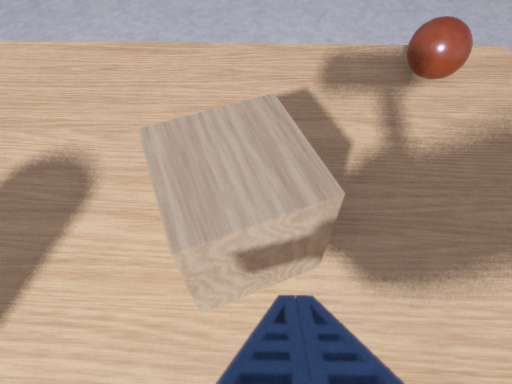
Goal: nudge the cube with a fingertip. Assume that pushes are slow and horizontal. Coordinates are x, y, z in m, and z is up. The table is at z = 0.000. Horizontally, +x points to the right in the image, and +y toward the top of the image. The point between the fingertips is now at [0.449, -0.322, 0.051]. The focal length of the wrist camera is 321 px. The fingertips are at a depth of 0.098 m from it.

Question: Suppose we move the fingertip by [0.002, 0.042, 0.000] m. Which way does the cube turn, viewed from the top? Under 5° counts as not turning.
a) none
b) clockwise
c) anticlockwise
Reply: c
